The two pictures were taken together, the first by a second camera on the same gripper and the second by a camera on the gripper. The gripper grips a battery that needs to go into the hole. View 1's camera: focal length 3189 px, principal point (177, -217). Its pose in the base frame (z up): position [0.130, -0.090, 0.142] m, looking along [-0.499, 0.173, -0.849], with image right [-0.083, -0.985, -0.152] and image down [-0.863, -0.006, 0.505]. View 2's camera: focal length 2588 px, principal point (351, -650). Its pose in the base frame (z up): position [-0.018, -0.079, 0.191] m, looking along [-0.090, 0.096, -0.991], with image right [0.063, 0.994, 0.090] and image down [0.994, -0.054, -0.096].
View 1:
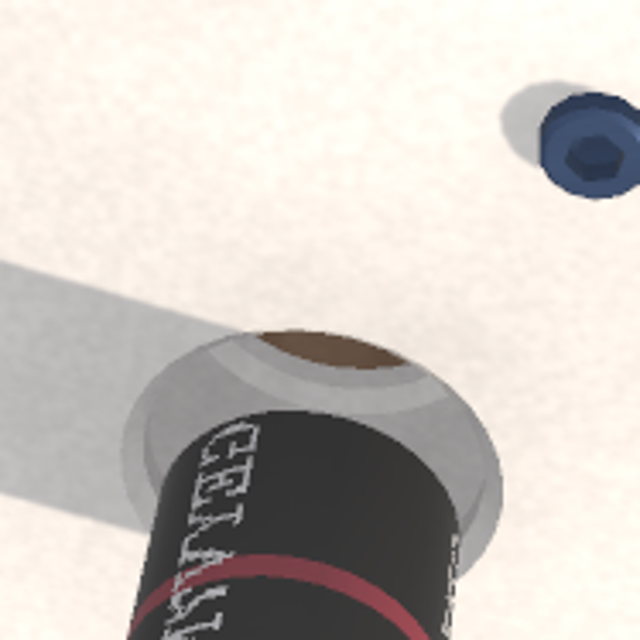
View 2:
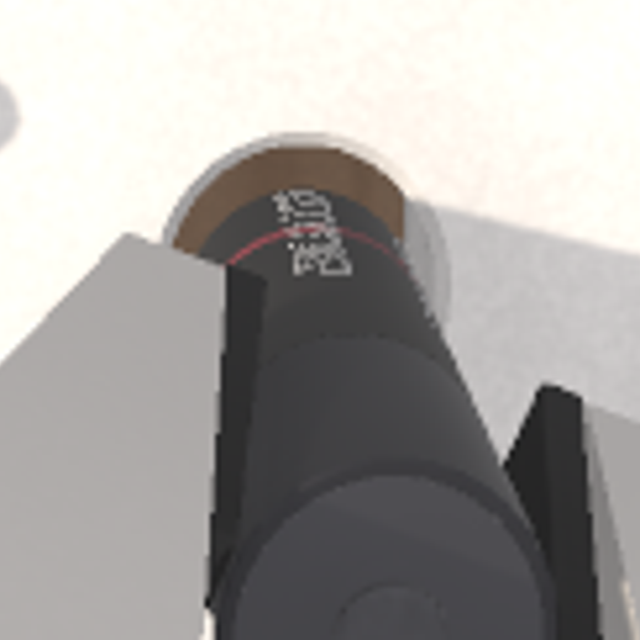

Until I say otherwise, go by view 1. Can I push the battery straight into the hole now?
Yes. It's lined up and straight, so slide it straight in.
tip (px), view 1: (309, 520)
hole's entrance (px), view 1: (310, 477)
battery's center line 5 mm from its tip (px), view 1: (296, 597)
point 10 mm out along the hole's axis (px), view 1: (284, 629)
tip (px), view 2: (300, 309)
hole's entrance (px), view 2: (301, 286)
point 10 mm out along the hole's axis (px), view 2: (314, 332)
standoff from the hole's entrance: 3 mm
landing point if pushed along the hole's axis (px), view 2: (296, 294)
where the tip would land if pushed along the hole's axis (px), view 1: (317, 471)
